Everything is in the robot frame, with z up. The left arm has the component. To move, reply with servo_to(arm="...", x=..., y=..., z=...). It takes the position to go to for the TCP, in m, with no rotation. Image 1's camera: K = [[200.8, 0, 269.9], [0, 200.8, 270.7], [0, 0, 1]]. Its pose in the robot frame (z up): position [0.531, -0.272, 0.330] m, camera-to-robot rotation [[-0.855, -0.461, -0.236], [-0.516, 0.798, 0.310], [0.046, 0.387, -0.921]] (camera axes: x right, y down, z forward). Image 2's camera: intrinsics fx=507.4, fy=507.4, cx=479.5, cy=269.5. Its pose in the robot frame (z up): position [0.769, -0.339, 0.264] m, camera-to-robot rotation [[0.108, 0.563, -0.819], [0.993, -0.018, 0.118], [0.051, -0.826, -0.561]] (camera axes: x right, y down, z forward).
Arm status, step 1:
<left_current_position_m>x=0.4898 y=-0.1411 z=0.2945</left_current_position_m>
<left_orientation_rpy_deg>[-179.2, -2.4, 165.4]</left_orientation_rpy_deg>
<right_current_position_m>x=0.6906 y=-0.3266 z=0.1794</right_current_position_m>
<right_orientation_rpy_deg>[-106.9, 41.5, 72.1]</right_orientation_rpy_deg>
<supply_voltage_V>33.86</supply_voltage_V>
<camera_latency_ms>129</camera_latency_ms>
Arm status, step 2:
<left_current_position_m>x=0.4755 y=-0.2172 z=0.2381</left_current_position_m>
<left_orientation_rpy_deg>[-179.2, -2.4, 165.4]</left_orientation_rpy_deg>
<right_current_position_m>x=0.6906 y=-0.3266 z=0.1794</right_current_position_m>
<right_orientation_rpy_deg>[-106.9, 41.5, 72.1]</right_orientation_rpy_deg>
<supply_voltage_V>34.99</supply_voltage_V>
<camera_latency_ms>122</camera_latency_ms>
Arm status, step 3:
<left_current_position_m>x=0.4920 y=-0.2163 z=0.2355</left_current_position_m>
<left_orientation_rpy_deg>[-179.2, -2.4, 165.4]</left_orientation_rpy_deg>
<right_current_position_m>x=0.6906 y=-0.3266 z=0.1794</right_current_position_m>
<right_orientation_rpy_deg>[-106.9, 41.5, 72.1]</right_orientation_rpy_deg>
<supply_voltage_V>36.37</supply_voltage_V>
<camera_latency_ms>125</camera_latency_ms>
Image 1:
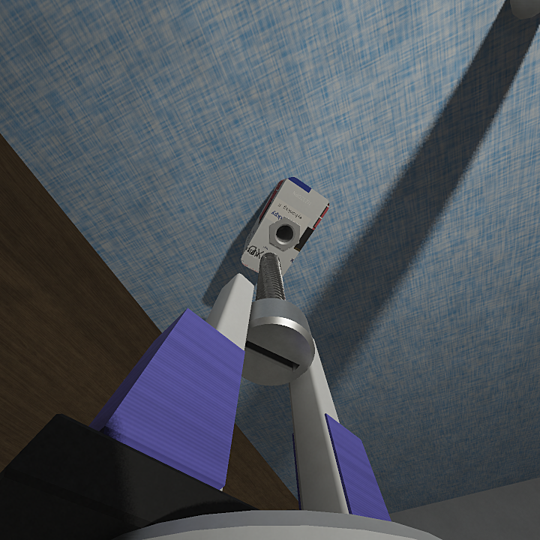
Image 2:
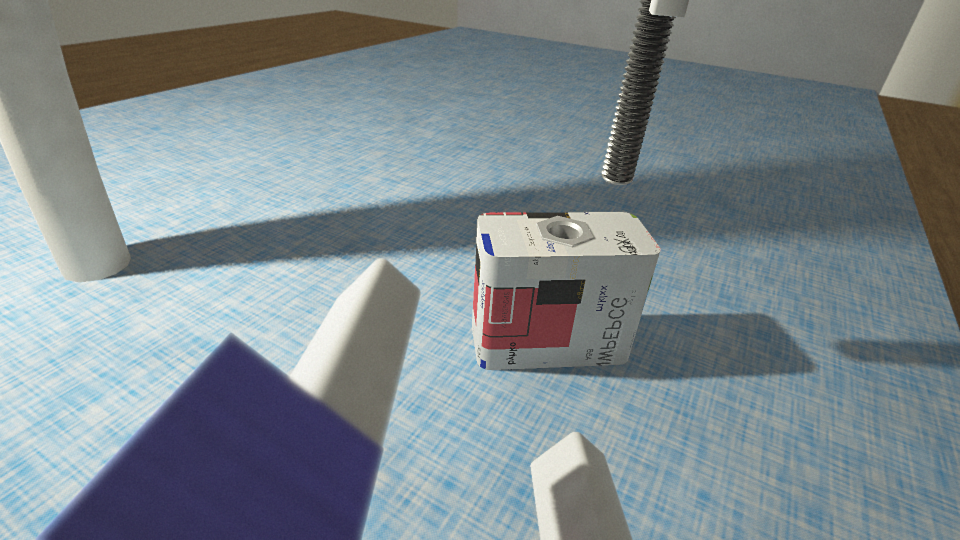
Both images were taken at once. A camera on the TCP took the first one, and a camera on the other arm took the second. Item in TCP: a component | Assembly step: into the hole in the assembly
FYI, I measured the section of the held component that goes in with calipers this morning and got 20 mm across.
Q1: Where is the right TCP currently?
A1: x=0.6906 y=-0.3266 z=0.1794
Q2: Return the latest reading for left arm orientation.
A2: [-179.2, -2.4, 165.4]
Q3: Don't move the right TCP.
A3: servo_to(arm="right", x=0.6906, y=-0.3266, z=0.1794)
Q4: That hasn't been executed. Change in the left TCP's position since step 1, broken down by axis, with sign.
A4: x=0.0022 y=-0.0752 z=-0.0590
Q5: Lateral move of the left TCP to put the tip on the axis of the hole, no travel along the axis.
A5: servo_to(arm="left", x=0.4849, y=-0.2418, z=0.2355)
